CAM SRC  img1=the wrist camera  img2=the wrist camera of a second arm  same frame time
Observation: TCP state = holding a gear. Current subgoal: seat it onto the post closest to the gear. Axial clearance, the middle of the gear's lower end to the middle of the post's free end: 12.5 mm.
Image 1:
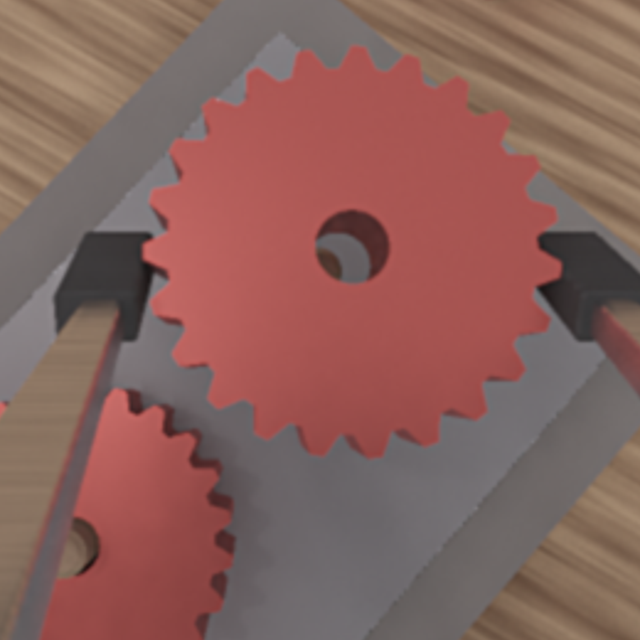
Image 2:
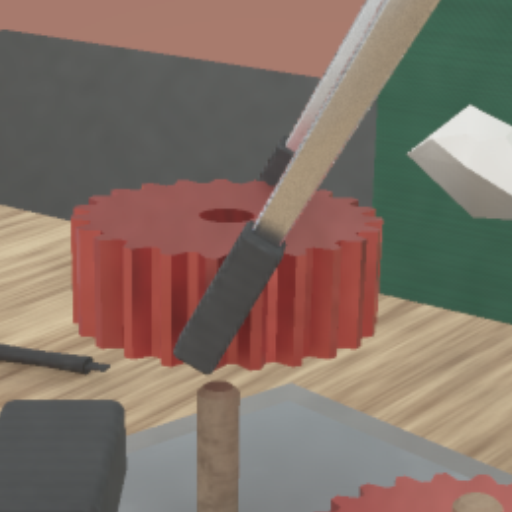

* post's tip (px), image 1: [319, 269]
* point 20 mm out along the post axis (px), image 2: [219, 282]
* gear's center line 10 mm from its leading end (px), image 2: [226, 265]
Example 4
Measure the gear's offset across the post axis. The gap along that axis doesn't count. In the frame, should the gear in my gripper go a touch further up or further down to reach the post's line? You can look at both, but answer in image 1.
up
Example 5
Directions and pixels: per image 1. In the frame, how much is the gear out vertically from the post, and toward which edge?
0.9 mm, toward the bottom edge
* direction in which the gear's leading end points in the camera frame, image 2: [-0.02, 0.92, 0.40]
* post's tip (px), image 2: [218, 386]
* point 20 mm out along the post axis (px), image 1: [327, 252]
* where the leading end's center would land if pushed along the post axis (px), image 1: [331, 275]
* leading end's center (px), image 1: [337, 265]
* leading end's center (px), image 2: [225, 318]
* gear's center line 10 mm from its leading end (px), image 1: [344, 256]
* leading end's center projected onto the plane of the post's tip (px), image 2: [224, 382]
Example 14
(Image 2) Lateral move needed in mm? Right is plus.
-1.2 mm
